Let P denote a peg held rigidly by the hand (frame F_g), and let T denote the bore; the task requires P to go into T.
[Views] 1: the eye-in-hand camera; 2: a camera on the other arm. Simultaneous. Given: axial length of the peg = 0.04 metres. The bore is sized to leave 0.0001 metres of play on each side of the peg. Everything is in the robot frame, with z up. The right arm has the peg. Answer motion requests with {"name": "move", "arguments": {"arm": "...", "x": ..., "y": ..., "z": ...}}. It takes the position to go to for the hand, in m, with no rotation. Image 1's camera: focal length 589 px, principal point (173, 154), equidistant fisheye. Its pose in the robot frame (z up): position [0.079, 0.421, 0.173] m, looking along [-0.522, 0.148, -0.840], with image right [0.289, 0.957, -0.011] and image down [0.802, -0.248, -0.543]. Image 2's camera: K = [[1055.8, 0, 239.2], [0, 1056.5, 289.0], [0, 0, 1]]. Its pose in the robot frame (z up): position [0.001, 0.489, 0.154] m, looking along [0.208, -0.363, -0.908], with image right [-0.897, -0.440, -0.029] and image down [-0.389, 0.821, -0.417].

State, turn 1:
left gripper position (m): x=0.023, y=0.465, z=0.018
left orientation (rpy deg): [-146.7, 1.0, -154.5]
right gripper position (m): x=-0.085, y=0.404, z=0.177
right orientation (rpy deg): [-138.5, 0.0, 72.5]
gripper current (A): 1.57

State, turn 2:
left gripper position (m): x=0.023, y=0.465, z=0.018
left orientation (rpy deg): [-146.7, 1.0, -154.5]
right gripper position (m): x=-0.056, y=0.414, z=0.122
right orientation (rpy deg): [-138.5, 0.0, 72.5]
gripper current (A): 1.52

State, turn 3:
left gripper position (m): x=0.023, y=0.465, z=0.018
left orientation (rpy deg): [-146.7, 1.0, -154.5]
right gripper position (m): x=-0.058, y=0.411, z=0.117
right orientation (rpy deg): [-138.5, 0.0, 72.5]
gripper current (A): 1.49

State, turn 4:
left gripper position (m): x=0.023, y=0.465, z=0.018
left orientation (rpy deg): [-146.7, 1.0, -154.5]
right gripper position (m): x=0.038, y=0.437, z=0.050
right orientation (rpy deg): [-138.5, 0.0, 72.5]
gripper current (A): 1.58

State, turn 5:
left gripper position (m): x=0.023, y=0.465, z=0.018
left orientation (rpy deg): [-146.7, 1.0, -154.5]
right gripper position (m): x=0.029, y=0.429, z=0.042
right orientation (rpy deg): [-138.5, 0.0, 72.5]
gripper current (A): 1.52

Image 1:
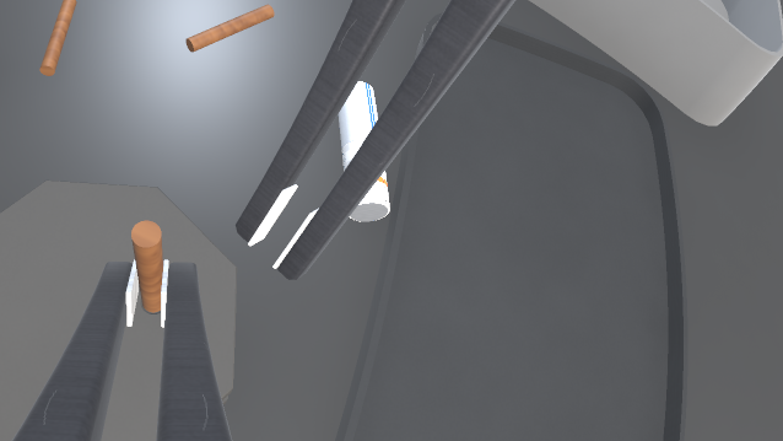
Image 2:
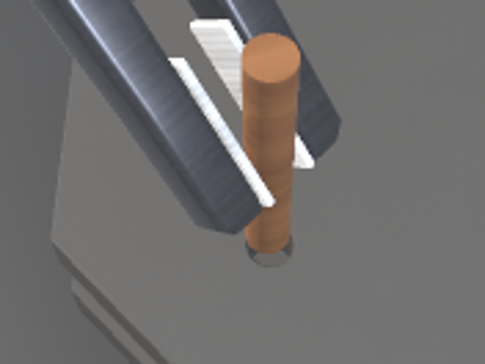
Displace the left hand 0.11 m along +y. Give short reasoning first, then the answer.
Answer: Now at x=0.023, y=0.465, z=0.018
Move by x=0.000, y=0.110, z=0.000
x: 0.023 + 0.000 = 0.023
y: 0.465 + 0.110 = 0.575
z: 0.018 + 0.000 = 0.018
Answer: {"name": "move", "arguments": {"arm": "left", "x": 0.023, "y": 0.575, "z": 0.018}}

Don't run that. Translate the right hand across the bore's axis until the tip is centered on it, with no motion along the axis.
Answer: {"name": "move", "arguments": {"arm": "right", "x": 0.028, "y": 0.429, "z": 0.042}}

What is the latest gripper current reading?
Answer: 1.52 A
